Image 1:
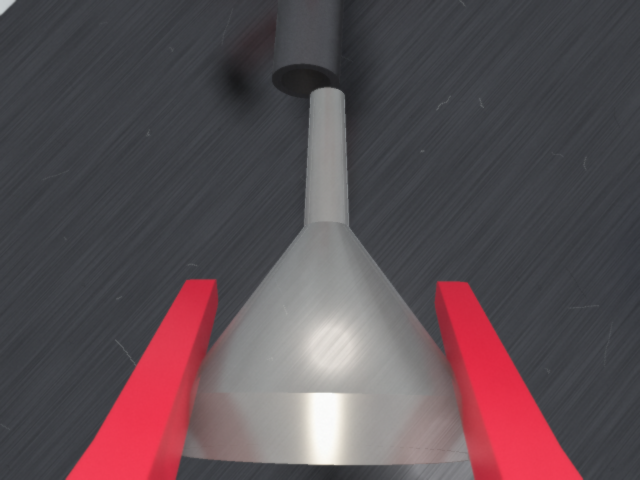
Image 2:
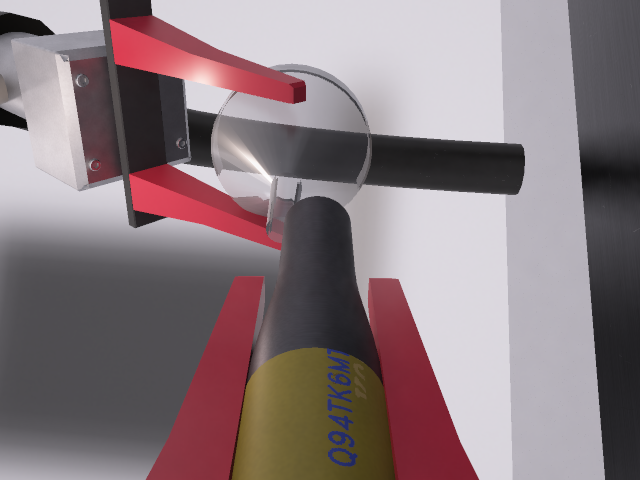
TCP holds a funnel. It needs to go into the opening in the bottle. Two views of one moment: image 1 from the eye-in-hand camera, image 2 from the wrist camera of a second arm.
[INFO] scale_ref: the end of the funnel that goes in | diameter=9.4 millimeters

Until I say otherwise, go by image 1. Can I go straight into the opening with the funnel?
Not yet. Swing the funnel's tail end 2.7° left, pivoting on its tip. Move the funnel 5 mm left and 10 mm away from the camera. Then guide it straight in.
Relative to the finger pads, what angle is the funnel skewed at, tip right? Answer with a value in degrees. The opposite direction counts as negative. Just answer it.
0.0
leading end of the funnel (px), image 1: (327, 96)
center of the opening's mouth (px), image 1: (305, 82)
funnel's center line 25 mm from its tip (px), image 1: (326, 204)
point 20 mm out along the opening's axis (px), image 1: (300, 160)
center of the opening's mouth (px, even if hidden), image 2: (317, 226)
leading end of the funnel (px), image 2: (280, 229)
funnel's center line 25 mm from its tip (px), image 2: (285, 193)
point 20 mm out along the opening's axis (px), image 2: (318, 192)
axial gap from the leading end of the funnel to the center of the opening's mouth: 9 mm
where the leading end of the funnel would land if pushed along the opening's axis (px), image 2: (278, 246)
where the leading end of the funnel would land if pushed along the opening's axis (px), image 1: (329, 61)
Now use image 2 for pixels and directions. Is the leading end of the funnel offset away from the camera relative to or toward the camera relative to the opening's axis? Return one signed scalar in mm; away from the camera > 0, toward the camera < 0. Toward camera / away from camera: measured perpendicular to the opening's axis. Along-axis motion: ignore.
6
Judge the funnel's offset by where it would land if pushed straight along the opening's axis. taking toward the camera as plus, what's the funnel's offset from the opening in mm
-6 mm
